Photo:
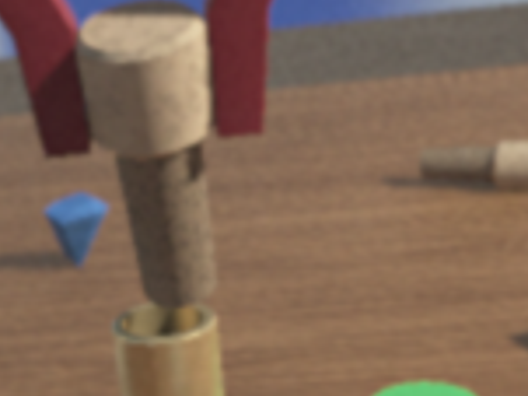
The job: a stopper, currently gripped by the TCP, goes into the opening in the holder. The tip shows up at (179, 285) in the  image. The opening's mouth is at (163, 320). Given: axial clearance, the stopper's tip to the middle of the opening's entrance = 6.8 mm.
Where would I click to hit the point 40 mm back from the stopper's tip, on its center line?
(141, 45)
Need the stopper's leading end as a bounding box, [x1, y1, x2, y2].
[143, 263, 216, 308]
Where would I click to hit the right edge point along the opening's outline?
(204, 315)
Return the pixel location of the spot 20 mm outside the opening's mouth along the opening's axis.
(149, 198)
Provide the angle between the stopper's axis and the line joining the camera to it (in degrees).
53°
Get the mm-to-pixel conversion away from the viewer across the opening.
2.4
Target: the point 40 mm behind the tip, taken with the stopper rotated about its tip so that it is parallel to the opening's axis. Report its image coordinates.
(151, 19)
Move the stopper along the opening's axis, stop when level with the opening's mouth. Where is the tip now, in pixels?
(184, 326)
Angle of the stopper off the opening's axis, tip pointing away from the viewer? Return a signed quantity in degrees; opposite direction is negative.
+16
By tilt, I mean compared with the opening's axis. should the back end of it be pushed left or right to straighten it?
right
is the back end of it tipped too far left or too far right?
left
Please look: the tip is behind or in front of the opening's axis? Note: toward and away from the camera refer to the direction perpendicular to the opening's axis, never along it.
in front
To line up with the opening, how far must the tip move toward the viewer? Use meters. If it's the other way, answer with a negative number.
-0.0035
